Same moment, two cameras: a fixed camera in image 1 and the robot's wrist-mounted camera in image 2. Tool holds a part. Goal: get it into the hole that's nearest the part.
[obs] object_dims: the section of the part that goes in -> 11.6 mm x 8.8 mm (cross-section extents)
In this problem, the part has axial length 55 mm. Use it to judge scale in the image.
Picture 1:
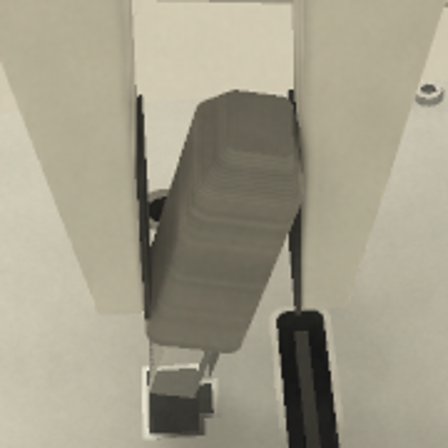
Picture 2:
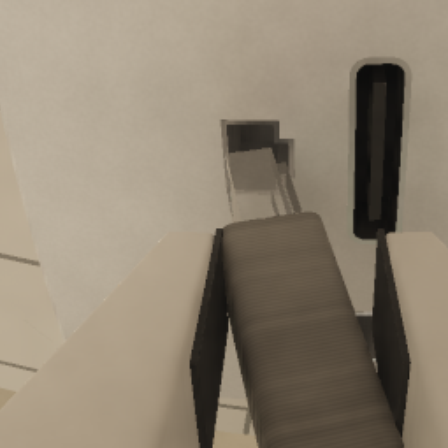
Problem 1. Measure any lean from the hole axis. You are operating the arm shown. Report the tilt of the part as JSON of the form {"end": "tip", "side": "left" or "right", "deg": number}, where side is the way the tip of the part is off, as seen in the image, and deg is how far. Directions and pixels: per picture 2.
{"end": "tip", "side": "left", "deg": 17}
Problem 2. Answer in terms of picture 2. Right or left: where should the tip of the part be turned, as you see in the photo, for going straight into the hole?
right
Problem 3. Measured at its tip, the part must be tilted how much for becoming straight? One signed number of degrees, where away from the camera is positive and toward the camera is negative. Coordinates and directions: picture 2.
+7°
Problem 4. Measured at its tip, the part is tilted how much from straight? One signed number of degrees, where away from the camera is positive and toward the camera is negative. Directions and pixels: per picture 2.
-7°
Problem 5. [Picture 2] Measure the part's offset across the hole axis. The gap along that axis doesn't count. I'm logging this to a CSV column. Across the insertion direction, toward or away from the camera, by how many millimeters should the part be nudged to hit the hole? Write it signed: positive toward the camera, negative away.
-1
